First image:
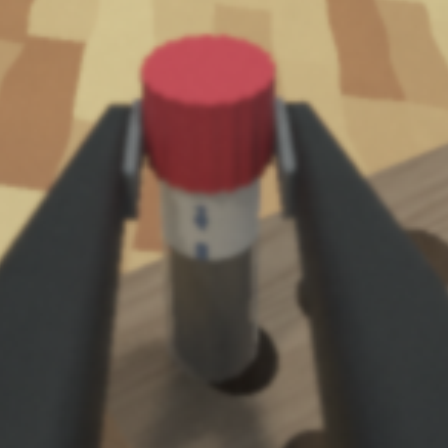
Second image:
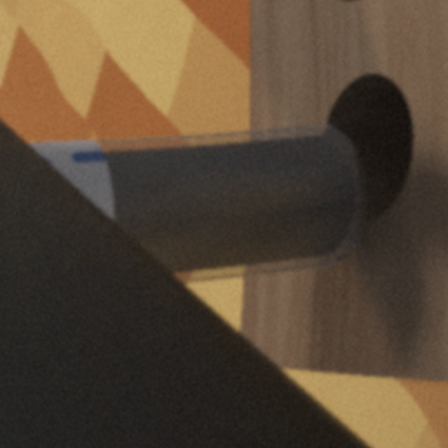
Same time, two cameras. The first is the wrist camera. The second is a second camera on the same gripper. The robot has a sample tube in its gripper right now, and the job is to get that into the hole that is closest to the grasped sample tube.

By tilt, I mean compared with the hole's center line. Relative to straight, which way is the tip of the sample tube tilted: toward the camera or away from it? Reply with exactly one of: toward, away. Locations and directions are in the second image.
toward
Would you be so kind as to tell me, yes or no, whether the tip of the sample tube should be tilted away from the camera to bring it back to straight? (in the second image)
Yes
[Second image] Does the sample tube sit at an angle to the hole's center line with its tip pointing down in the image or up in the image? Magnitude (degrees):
Up, 8°
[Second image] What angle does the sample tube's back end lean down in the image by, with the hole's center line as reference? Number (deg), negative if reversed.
8
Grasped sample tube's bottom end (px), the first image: (212, 347)
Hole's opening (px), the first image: (233, 353)
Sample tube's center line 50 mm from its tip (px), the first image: (208, 88)
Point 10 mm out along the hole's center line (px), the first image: (246, 314)
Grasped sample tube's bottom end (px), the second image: (334, 193)
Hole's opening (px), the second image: (364, 148)
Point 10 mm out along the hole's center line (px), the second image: (290, 142)
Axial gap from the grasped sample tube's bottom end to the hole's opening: 3.5 mm
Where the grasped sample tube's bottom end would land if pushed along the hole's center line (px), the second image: (359, 194)
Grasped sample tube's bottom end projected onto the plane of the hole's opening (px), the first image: (208, 361)
